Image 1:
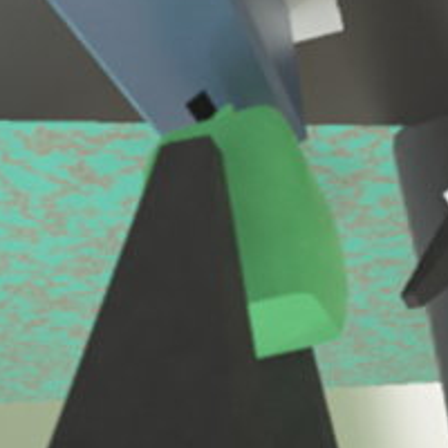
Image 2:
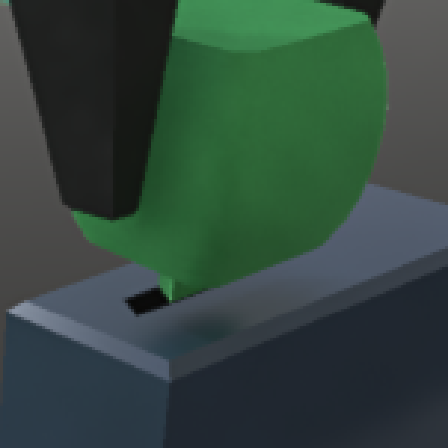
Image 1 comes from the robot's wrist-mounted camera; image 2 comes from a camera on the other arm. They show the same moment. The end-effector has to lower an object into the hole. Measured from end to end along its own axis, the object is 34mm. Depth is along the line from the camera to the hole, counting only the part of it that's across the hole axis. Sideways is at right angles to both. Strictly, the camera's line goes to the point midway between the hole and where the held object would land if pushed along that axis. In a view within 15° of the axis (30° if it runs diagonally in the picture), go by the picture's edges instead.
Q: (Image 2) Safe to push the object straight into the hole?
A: Not yet. Tilt the object's tail end 3 degrees to the left and 3 degrees further from the camera, pivoting on its tip. Move the object 3.6 mm to the left and 2.4 mm further from the camera. Then push it straight in.
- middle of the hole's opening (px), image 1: (207, 117)
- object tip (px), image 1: (232, 127)
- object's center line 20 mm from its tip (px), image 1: (249, 238)
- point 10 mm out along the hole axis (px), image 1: (210, 168)
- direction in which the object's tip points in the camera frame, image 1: [-0.13, -0.81, 0.57]
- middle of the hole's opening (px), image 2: (164, 294)
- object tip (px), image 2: (196, 281)
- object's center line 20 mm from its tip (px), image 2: (221, 129)
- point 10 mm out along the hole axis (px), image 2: (171, 221)
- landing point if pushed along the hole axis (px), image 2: (194, 305)
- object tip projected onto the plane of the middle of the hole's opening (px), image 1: (231, 111)
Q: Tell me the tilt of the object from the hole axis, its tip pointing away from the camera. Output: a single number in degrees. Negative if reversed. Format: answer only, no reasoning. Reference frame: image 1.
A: 1
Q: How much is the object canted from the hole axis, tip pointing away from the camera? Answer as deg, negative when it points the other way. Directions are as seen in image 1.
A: 1
